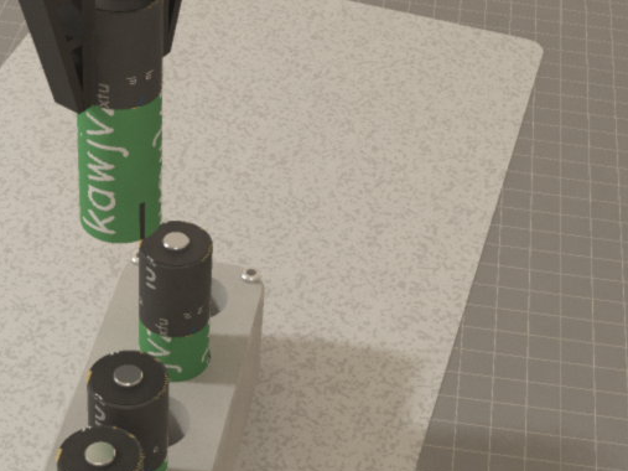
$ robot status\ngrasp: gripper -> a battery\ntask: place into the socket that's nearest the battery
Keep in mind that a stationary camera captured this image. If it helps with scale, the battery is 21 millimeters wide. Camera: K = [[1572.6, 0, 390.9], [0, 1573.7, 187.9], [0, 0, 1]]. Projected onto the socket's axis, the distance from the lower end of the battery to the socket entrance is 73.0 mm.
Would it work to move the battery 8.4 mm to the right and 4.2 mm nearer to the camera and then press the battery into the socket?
Yes. It's already straight, so go ahead.
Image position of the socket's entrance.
(152, 421)
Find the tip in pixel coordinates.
(120, 218)
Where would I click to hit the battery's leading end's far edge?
(121, 193)
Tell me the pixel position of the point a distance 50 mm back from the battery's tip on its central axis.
(118, 60)
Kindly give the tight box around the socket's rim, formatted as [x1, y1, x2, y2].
[114, 393, 190, 449]
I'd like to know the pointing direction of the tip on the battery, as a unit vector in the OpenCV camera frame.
[-0.10, 0.78, 0.62]
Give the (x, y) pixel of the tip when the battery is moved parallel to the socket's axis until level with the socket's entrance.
(122, 411)
